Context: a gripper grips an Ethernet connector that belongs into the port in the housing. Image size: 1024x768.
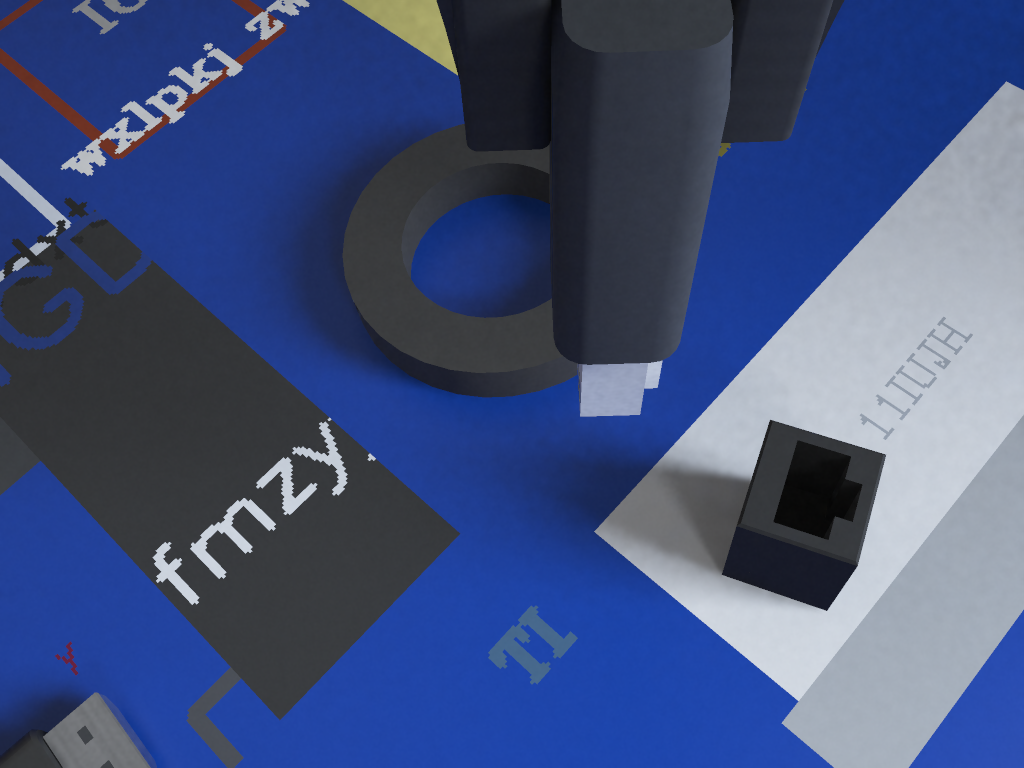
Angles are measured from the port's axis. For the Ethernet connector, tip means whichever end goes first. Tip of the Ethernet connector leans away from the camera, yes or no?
No

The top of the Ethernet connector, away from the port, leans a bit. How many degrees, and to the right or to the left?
3° to the right

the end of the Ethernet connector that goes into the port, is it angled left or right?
left

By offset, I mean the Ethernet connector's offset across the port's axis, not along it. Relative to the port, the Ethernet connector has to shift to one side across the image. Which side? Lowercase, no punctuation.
right

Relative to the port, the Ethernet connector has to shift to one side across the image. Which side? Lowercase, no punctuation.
right

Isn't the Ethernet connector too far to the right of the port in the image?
No

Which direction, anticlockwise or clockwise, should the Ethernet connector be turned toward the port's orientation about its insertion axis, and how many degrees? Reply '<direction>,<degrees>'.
clockwise,23

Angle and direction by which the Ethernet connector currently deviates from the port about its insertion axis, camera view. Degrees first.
23° counterclockwise
